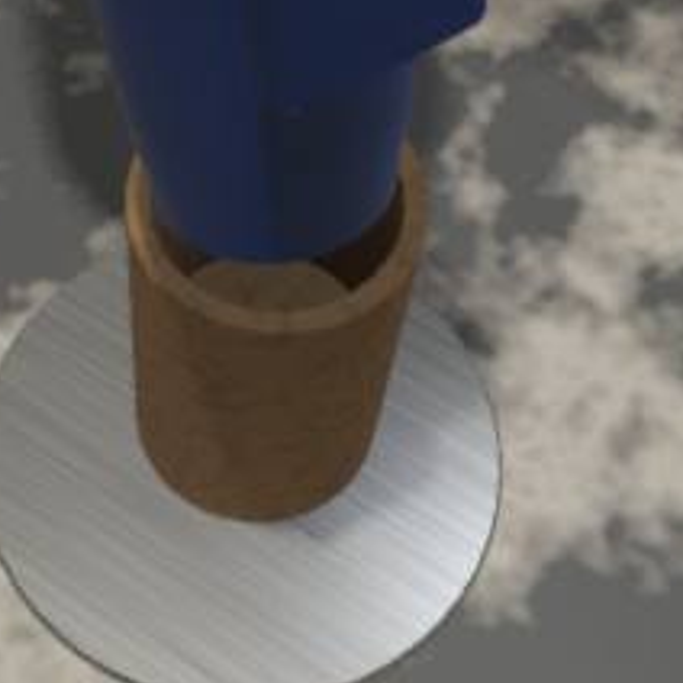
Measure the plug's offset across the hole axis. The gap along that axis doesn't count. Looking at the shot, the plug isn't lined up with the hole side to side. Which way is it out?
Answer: Left
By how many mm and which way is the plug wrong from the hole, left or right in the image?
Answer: 0.6 mm left
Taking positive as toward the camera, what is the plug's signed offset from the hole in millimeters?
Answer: +14.4 mm
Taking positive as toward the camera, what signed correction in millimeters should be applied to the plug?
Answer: -14.4 mm
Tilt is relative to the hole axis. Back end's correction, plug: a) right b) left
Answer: a
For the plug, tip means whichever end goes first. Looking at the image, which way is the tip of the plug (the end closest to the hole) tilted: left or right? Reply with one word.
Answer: right
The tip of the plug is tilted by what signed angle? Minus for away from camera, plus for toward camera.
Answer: +13°
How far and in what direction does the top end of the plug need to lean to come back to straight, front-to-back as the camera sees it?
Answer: 13° toward the camera
